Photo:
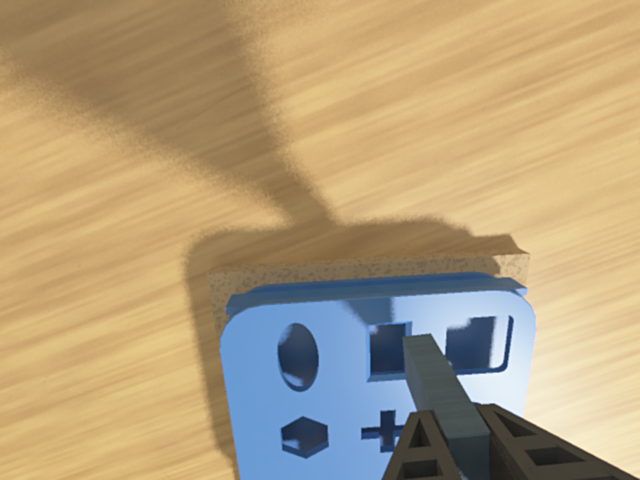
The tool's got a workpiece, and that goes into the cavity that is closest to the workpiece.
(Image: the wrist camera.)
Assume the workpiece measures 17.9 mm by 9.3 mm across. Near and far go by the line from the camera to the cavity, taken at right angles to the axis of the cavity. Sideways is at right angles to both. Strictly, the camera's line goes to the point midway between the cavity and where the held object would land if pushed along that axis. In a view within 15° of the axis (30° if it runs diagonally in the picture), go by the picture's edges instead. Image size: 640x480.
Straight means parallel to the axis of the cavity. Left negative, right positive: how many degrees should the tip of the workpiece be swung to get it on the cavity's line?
-2°

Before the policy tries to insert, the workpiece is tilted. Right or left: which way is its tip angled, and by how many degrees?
Right, 2 degrees

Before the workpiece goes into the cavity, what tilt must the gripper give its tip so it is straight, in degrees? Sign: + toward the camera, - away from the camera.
+2°

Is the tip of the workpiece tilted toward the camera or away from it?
away

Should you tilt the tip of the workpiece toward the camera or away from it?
toward

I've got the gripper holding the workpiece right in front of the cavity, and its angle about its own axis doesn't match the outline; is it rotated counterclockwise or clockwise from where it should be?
It's rotated 5° counterclockwise from where it should be.

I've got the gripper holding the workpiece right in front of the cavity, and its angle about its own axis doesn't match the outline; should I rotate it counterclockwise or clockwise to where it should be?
Rotate it 5° clockwise.

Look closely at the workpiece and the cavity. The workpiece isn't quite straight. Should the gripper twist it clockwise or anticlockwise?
clockwise

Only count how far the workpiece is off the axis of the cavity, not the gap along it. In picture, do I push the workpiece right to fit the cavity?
No

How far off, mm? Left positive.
-8.8 mm

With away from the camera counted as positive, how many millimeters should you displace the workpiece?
4.1 mm

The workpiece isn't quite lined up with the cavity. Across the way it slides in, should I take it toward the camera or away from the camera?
away
